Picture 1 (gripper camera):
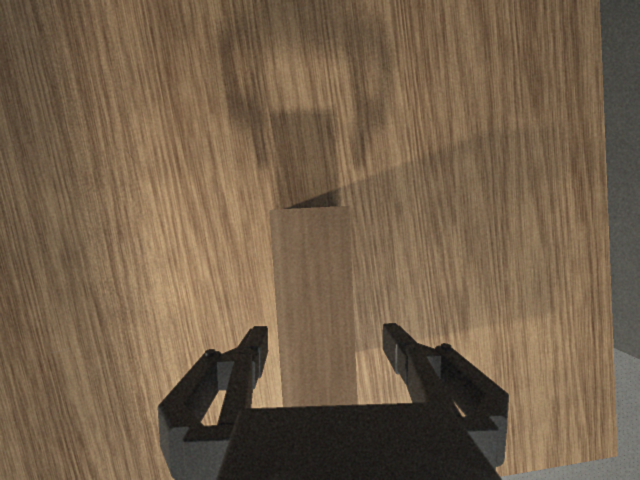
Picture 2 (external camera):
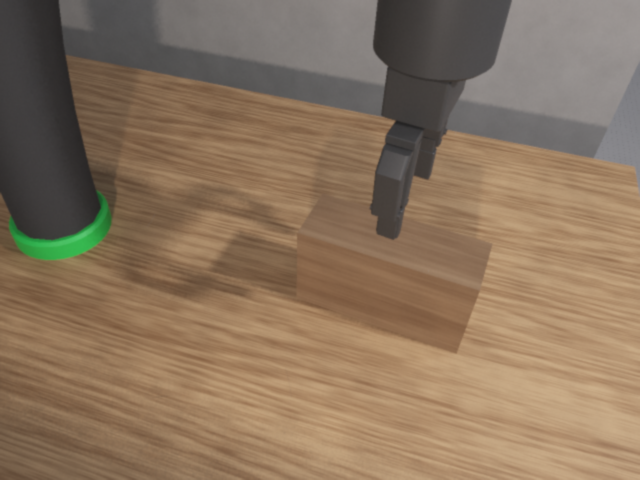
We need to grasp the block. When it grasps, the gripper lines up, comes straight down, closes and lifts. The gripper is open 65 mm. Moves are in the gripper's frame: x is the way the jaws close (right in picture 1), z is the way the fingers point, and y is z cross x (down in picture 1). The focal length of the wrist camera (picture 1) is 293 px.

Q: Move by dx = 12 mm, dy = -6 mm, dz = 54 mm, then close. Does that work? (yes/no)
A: no

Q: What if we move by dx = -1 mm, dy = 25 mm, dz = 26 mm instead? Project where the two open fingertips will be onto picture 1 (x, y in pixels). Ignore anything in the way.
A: (273, 358) and (371, 356)

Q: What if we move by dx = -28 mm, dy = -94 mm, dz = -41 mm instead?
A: (176, 154) and (343, 154)

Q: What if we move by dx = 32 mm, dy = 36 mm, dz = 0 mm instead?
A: (324, 397) and (434, 393)

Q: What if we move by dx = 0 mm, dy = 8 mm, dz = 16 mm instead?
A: (271, 340) and (375, 337)

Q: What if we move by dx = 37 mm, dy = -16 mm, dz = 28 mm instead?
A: (330, 295) and (427, 294)

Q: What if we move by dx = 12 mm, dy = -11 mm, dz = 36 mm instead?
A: (292, 300) and (387, 298)

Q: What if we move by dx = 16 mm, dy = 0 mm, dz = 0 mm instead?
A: (296, 339) and (409, 336)

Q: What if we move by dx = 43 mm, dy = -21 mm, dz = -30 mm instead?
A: (353, 321) and (490, 318)
